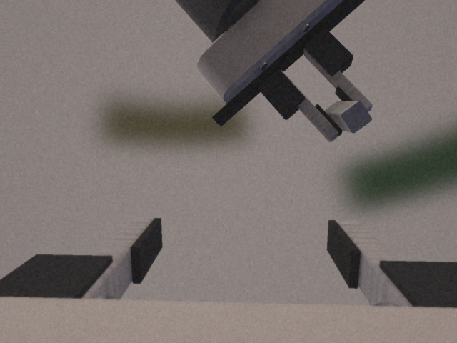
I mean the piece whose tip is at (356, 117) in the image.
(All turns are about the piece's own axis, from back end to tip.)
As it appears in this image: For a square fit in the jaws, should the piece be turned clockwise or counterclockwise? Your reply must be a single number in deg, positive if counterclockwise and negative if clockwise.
+3.9
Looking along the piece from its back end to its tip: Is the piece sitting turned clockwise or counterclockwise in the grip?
Counterclockwise
